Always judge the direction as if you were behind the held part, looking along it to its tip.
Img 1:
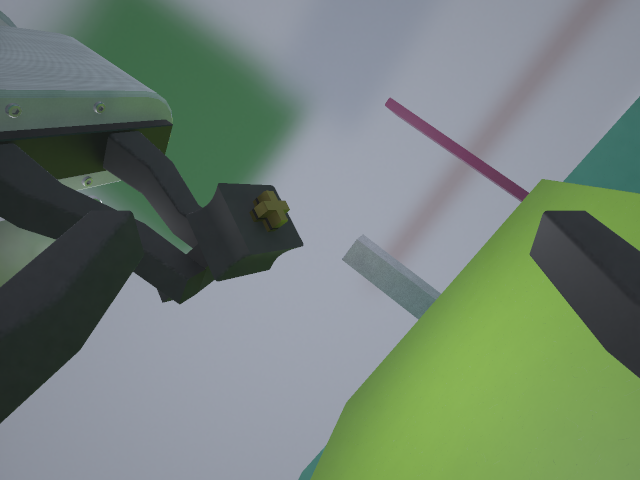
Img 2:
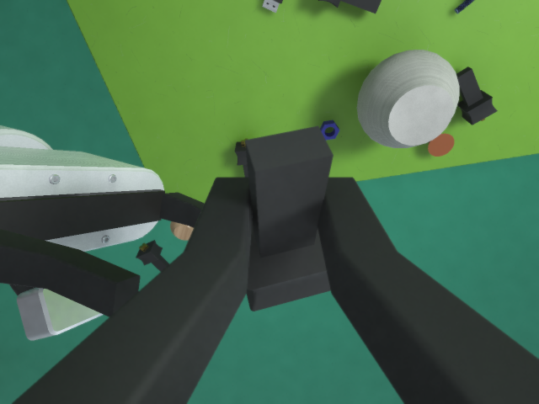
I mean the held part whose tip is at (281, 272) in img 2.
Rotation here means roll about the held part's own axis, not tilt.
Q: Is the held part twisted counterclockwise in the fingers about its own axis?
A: yes
